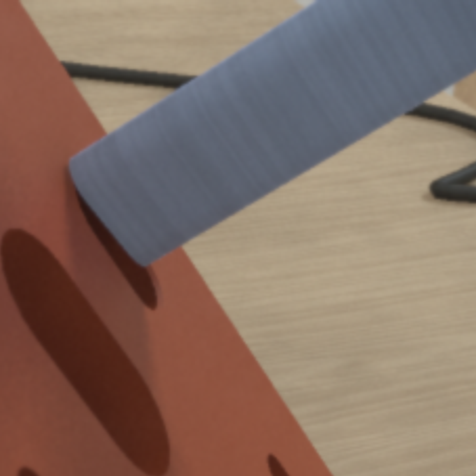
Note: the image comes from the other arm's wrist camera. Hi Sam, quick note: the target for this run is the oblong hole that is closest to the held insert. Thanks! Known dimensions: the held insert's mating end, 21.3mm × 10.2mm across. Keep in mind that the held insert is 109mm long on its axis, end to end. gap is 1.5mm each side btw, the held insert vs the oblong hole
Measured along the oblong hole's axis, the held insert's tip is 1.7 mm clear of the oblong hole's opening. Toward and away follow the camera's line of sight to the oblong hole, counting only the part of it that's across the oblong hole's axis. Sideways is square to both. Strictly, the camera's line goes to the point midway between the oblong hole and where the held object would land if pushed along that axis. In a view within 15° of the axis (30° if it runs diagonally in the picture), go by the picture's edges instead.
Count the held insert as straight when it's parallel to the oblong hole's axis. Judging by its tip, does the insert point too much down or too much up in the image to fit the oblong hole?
down
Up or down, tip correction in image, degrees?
Up 2°
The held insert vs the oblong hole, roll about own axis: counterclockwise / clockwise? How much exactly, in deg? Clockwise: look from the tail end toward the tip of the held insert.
6 deg counterclockwise
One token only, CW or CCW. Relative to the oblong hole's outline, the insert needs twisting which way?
CW
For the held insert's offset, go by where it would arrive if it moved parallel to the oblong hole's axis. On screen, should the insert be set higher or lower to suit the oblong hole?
lower
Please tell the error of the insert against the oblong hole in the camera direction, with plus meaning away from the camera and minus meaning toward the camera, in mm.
-1.6 mm
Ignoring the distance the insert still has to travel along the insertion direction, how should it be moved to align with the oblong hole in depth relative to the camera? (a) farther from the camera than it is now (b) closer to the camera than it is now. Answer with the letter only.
a
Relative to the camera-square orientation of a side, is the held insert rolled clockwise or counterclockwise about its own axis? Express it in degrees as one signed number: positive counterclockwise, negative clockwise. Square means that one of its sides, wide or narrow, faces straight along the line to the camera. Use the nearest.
+21
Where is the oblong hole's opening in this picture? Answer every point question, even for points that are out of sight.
(120, 245)
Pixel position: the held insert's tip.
(110, 212)
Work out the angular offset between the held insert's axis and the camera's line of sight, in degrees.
70
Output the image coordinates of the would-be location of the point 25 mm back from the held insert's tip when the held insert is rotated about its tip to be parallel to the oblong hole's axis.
(244, 137)
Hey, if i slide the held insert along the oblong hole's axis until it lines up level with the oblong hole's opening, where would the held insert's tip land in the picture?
(101, 217)
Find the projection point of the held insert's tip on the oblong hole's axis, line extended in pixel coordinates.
(129, 240)
